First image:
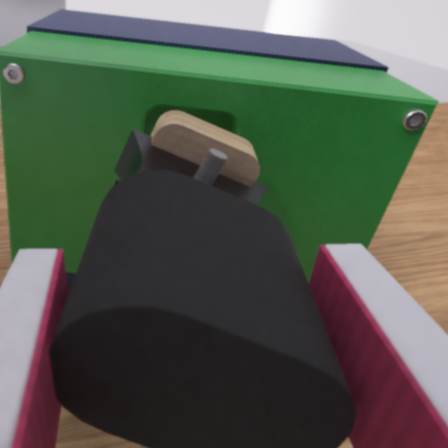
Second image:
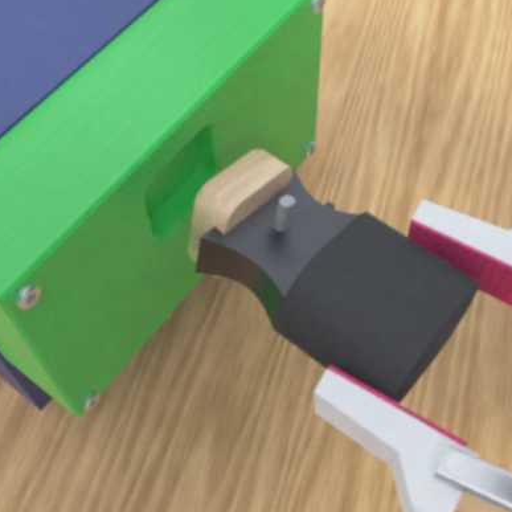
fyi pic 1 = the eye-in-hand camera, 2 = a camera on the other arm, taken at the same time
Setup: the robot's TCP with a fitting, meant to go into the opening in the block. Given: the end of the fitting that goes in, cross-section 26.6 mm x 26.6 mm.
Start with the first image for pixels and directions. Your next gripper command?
Tilt the fitting's tail end 2° right, pivoting on its tip. Twist it 17° counterclockwise, as seen from its tail end. Move the fitting 1 mm left and 3 mm farther from the camera. Then guide it straight in.
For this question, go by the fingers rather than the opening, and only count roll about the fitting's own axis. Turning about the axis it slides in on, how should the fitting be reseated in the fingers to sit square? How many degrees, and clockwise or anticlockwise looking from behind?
22 degrees anticlockwise
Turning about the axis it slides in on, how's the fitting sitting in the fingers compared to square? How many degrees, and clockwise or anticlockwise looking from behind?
22 degrees clockwise
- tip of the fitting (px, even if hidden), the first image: (190, 165)
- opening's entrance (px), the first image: (186, 152)
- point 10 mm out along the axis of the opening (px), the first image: (187, 168)
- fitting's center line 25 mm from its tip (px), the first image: (191, 220)
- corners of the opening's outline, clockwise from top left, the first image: (146, 105), (240, 116), (222, 195), (137, 185)
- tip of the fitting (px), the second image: (223, 202)
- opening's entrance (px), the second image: (185, 183)
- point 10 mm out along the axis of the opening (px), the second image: (214, 202)
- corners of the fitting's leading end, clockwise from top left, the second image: (196, 189), (261, 143), (247, 213), (186, 260)
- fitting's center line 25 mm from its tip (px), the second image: (301, 255)
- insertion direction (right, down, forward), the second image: [-0.80, -0.48, 0.36]
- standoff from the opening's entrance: 13 mm
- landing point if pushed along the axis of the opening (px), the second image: (184, 177)
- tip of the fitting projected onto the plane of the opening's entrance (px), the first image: (188, 143)
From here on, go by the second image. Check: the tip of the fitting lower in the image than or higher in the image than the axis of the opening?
higher
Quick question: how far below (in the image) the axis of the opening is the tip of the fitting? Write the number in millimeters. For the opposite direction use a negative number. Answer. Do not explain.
-1
